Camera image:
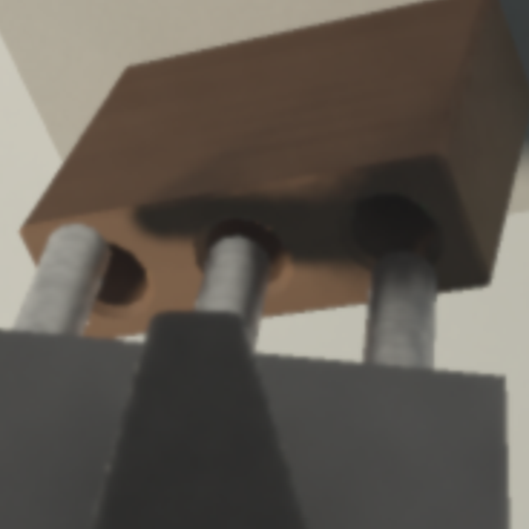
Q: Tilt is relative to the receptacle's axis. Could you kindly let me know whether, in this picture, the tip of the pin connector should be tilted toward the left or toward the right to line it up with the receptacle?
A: The tip should be tilted toward the right.

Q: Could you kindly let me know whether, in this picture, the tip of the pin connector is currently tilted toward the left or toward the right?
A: The tip is tilted toward the left.

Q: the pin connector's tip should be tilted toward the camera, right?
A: yes

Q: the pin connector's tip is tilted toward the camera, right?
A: no

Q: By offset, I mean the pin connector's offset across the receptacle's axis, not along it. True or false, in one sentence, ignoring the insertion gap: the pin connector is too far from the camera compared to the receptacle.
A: False, it is not too far from the camera.

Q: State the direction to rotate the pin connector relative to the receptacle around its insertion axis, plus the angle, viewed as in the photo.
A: counterclockwise, 22°

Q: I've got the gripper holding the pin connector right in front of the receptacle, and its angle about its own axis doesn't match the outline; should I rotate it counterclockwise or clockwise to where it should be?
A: Rotate it 22° counterclockwise.

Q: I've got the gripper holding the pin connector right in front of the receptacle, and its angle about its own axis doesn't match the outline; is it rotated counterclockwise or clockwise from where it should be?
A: It's rotated 22° clockwise from where it should be.
